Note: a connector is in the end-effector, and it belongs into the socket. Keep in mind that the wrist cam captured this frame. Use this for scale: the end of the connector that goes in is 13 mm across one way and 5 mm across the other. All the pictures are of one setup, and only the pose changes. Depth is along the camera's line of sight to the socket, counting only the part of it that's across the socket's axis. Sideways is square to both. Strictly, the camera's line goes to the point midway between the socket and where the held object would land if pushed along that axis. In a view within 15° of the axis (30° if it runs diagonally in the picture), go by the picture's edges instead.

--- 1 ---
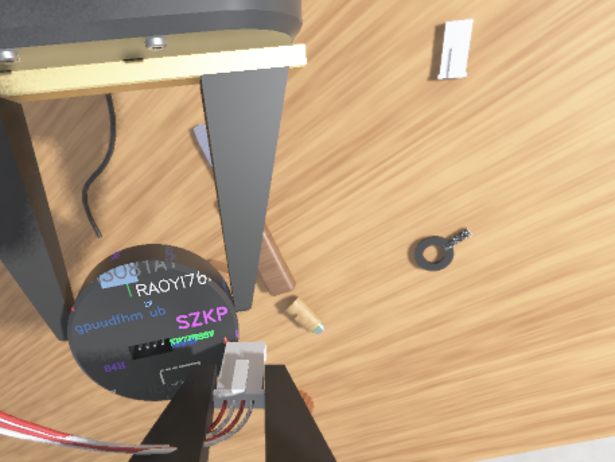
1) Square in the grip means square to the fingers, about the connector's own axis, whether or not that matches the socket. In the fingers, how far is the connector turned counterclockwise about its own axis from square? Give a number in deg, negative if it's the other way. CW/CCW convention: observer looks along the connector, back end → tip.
2.7
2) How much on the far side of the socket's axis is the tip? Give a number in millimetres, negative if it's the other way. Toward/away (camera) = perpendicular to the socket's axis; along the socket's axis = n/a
1.8
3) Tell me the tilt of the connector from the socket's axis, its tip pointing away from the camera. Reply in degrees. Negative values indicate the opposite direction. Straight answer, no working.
0.1
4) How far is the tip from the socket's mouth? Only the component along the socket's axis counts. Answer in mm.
2.4 mm

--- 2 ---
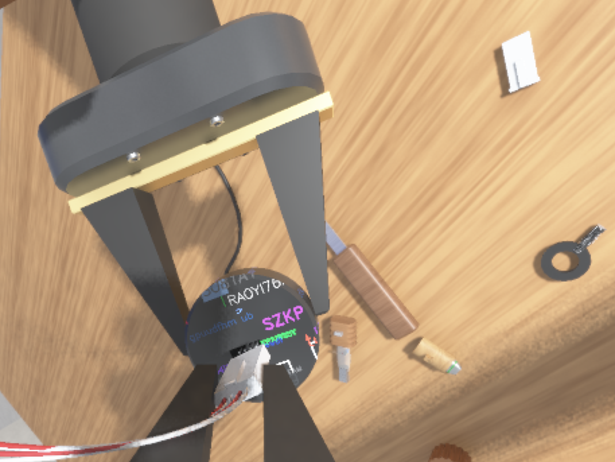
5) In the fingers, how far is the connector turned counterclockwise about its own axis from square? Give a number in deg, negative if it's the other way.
29.1
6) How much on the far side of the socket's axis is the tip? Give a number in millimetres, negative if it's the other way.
-8.0
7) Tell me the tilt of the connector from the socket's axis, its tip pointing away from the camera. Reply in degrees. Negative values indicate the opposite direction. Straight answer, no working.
0.0
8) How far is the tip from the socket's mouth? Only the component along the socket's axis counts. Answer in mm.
22.6 mm

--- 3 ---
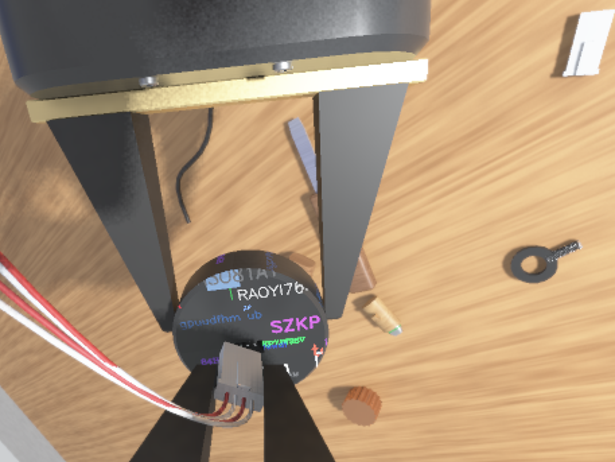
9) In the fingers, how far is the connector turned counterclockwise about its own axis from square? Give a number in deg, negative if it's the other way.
-21.1
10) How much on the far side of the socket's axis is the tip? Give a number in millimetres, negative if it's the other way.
-1.1
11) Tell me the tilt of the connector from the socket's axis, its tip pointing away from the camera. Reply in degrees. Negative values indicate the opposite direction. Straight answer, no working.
10.3
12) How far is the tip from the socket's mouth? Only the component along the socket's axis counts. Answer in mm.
4.1 mm

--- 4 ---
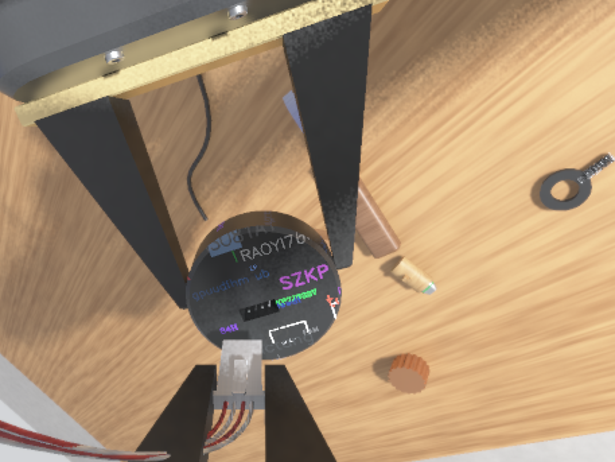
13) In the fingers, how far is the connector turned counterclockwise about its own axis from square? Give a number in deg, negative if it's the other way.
0.0
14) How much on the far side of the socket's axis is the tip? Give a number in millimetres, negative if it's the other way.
7.4
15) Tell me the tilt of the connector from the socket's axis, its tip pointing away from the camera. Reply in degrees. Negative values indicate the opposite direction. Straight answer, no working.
0.0
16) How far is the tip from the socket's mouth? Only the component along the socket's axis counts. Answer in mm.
10.9 mm

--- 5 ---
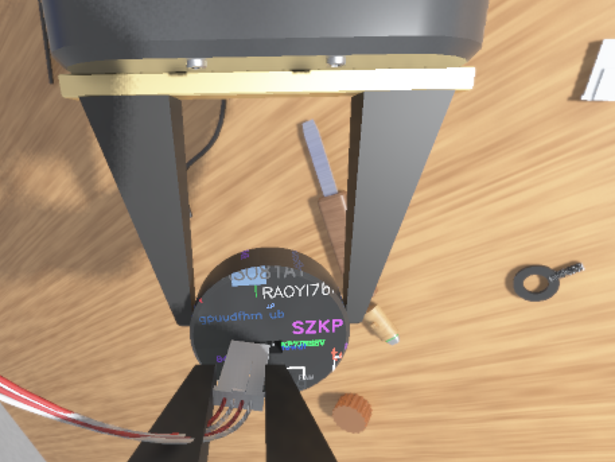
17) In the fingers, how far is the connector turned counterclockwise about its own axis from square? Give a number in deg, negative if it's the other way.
-4.6
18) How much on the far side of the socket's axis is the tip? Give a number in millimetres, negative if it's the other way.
-0.4
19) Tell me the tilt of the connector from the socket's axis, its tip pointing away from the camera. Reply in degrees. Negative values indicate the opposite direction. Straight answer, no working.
3.0
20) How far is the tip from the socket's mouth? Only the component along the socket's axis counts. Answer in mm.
0.9 mm

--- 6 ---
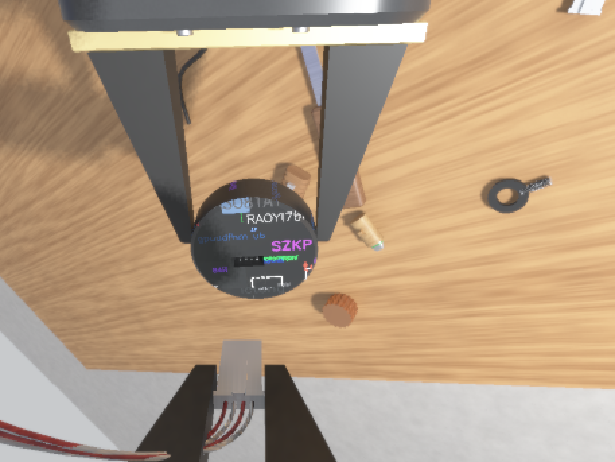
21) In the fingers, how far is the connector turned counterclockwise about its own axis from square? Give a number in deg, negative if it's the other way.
0.0
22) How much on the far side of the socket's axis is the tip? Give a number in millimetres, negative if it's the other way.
-4.4
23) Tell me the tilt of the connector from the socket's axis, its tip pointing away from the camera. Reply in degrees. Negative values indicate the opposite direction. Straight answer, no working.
13.9
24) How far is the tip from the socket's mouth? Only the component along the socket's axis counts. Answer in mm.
50.1 mm

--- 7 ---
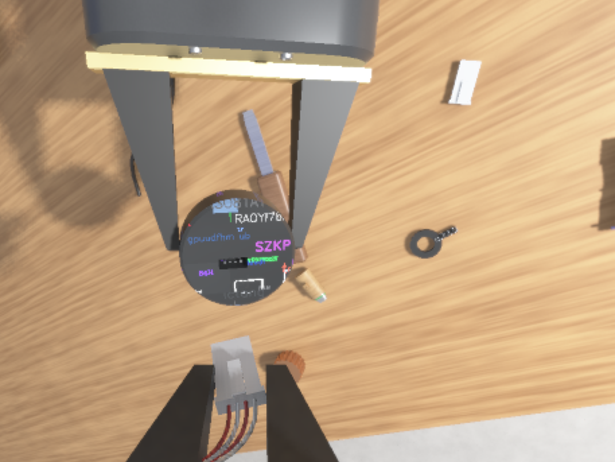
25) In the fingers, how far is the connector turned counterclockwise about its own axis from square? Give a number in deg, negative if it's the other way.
8.8
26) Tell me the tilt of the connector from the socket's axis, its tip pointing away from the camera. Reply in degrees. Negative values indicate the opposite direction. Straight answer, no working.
-2.3
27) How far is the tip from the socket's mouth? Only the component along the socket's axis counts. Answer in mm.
62.6 mm

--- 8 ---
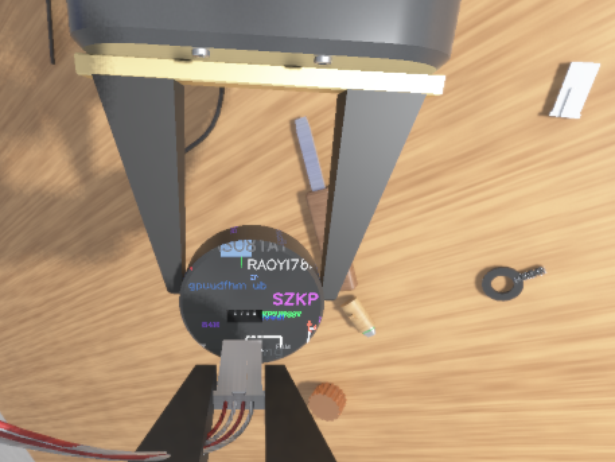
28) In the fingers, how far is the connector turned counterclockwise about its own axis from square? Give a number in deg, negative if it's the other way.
0.0
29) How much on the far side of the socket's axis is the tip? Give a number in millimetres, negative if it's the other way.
0.0
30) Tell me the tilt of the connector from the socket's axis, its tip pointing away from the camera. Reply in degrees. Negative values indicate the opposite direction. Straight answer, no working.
0.0
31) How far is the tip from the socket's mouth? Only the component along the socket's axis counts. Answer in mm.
18.3 mm
